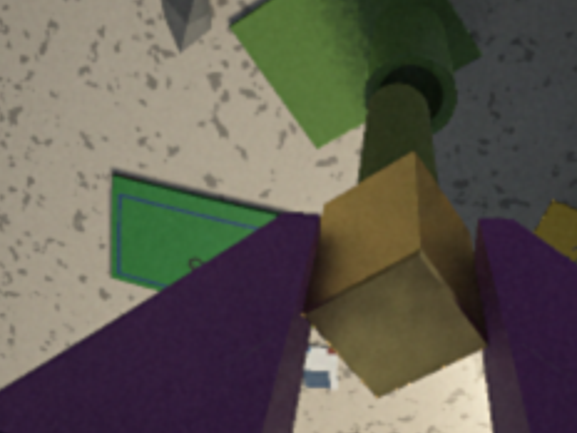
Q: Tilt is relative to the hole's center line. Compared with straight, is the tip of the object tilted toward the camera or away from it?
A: The tip is tilted 4.5° away from the camera.

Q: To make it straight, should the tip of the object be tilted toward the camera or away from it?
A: The tip should be tilted 4.5° toward the camera.

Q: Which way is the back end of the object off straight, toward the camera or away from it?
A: Toward the camera, by 4.5°.

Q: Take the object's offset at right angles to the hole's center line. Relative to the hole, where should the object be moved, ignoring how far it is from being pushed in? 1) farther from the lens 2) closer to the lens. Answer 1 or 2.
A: 1

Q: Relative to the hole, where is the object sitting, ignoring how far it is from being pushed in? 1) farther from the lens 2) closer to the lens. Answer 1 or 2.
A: 2

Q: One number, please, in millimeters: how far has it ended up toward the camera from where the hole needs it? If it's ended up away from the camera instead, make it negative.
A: +1.5 mm

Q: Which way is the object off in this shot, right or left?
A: It's off to the left.

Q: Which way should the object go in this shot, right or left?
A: It should go right.
